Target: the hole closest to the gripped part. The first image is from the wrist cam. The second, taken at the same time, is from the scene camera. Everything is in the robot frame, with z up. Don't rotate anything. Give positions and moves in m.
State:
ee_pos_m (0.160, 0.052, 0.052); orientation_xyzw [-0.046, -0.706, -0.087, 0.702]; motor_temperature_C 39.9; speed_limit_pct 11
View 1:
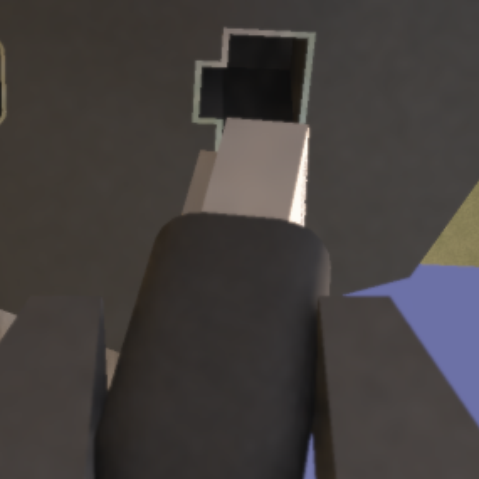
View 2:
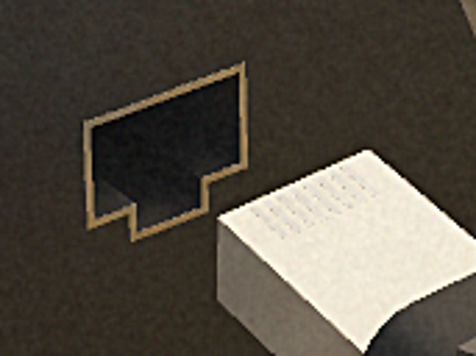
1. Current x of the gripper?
0.160 m
